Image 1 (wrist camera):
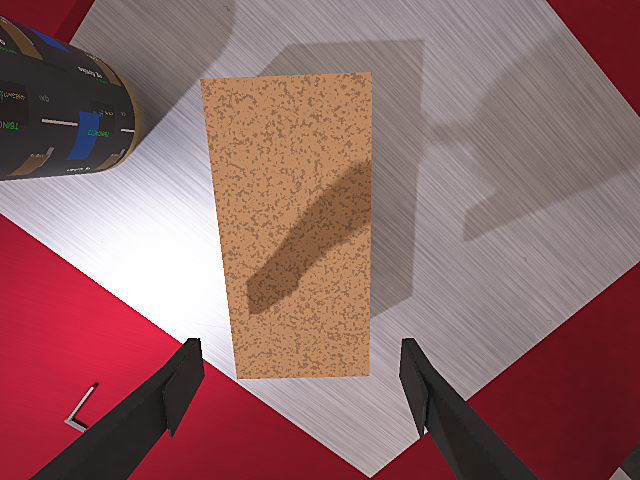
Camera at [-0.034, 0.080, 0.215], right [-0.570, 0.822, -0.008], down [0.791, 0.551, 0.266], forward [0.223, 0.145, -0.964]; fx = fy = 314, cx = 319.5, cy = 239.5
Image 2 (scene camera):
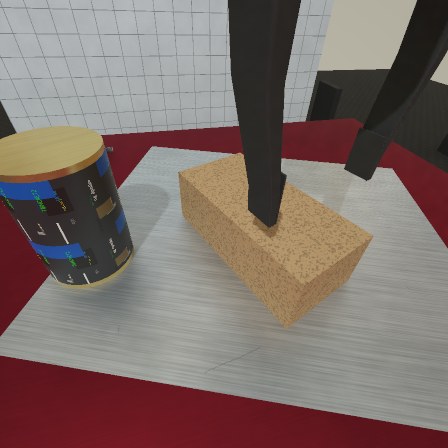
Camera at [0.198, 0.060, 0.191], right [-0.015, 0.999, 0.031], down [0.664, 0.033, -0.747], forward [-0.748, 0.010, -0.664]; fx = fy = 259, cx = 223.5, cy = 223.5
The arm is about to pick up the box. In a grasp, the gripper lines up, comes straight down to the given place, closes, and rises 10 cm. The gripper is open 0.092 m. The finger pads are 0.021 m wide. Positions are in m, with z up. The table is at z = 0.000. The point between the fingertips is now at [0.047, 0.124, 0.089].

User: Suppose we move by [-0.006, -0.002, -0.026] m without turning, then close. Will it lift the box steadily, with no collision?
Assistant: No

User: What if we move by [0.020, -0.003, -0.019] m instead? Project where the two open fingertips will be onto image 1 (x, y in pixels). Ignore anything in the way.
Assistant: [192, 358] and [363, 359]

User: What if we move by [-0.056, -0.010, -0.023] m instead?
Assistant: [257, 238] and [444, 238]

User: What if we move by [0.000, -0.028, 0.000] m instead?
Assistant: [148, 326] and [351, 326]

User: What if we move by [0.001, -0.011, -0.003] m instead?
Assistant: [183, 342] and [378, 343]
